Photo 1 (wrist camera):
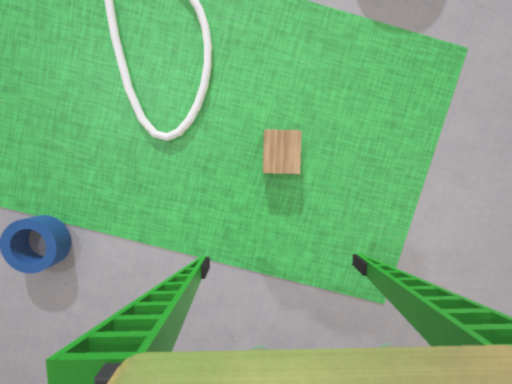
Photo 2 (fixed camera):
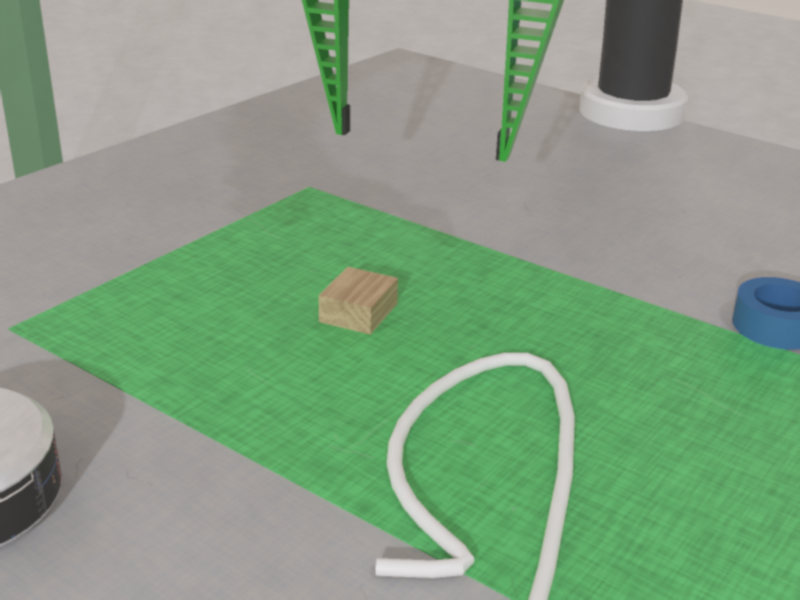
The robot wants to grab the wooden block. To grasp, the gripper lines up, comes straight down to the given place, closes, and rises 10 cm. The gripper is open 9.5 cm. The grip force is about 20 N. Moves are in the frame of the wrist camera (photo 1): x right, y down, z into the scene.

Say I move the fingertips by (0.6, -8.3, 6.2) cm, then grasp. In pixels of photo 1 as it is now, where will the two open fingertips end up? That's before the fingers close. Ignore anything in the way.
(228, 151) and (332, 150)

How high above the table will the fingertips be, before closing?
0.7 cm

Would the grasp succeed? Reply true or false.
true

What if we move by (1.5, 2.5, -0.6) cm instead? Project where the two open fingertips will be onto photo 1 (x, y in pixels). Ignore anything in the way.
(231, 303) and (378, 301)

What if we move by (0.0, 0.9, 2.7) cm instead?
(216, 264) and (338, 262)

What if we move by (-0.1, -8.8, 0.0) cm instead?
(208, 130) and (350, 128)
